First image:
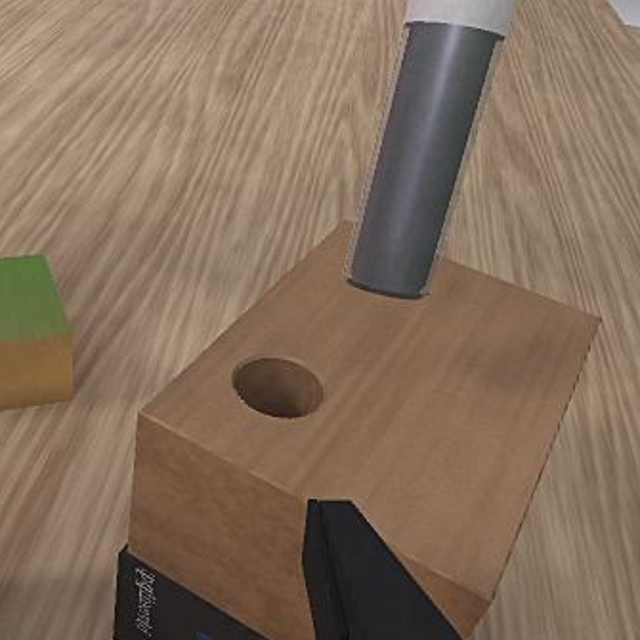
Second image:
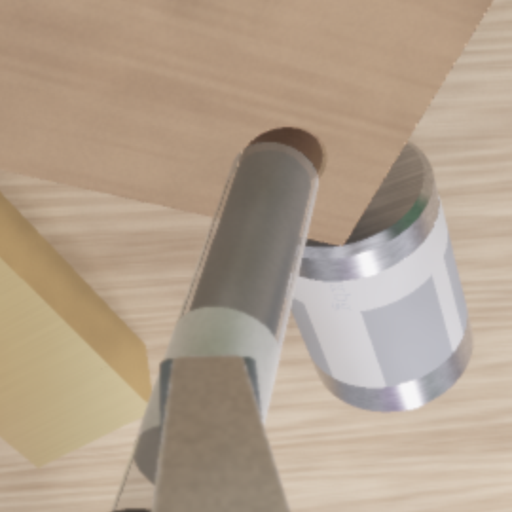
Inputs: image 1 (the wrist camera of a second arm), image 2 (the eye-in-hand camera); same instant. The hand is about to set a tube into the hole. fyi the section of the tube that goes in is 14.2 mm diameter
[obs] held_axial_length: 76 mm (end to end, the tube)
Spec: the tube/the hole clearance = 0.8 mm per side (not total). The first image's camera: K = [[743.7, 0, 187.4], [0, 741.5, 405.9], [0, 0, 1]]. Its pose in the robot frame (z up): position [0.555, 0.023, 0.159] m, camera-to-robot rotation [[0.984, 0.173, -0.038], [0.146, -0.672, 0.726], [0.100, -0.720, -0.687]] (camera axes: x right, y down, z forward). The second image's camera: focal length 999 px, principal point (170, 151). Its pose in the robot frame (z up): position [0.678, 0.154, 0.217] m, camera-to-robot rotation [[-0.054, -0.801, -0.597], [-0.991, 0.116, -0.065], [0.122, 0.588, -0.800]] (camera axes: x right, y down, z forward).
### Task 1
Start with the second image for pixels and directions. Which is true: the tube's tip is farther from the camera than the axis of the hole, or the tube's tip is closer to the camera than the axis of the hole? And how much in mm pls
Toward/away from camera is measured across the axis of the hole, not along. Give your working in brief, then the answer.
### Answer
The second image: tip at (274, 175), hole at (281, 164)
The first image: tip at (384, 288), hole at (279, 384)
Let g be the gap along the axis, d the offset away from the second image's camera, and s the offset to the right in the second image
s ≈ -1.7 mm
In the second image it looks 1.2 mm out along the axis: 0.63 g + 0.77 d + 0.01 s = 1.2
In the first image it looks 19.0 mm out along the axis: 0.76 g - 0.24 d - 0.6 s = 19.0
Solving: g = 19.2 mm, d = -14.1 mm
So: 14.1 mm closer
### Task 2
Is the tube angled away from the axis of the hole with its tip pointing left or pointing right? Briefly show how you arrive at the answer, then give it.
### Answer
Tip at (274, 175)
30 mm back along its center line: (237, 305)
If it were straight, that would be at (320, 308)
The difference has a component of 77.3 px left
At about 7.34 px/mm, that's 77.3 / 7.34 = 10.5 mm
Its rear end leans asin(10.5 / 30) = 20° that way, so its tip points right
So: Right
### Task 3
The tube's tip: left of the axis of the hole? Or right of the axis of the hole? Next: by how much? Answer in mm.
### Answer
1.7 mm left
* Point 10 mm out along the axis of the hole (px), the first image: (290, 339)
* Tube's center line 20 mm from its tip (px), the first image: (418, 160)
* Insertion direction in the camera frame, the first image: [-0.10, 0.72, 0.69]
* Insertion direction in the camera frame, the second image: [-0.12, -0.59, 0.80]
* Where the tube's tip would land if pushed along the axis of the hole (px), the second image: (252, 108)
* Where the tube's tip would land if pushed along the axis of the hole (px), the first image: (354, 377)
